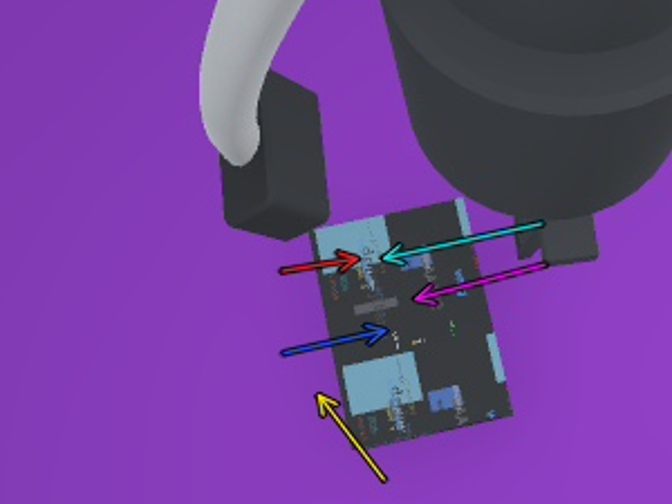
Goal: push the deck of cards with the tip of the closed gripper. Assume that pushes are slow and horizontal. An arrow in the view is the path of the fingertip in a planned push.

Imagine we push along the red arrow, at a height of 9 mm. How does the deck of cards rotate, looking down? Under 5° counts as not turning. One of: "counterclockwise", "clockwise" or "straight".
clockwise
